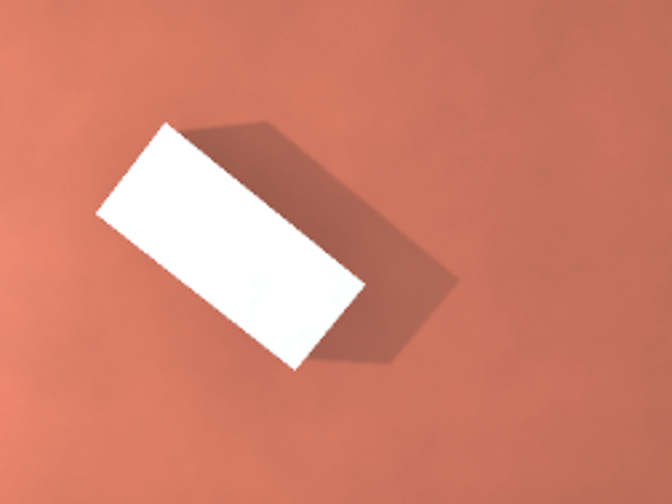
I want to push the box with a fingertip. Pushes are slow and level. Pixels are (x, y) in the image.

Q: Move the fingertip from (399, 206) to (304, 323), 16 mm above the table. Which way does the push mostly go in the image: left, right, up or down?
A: down

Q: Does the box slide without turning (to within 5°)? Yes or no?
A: No
